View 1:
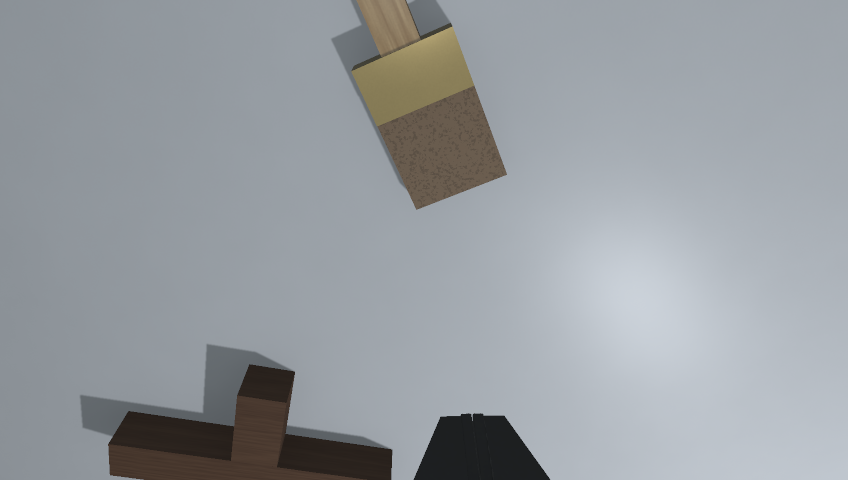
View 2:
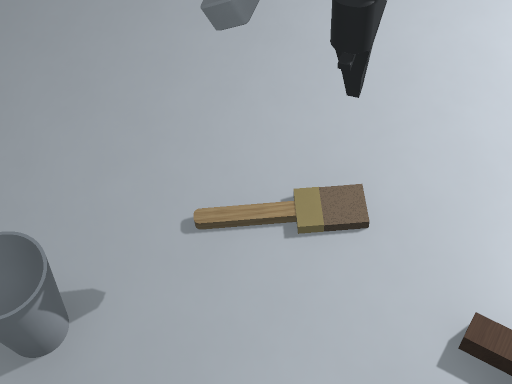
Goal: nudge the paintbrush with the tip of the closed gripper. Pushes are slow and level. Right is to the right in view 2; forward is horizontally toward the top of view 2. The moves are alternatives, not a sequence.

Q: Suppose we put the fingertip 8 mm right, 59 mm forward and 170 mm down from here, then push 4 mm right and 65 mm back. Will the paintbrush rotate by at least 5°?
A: Yes.

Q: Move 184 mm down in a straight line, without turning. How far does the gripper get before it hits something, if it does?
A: About 165 mm

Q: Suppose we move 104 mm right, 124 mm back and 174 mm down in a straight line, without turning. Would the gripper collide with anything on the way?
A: Yes
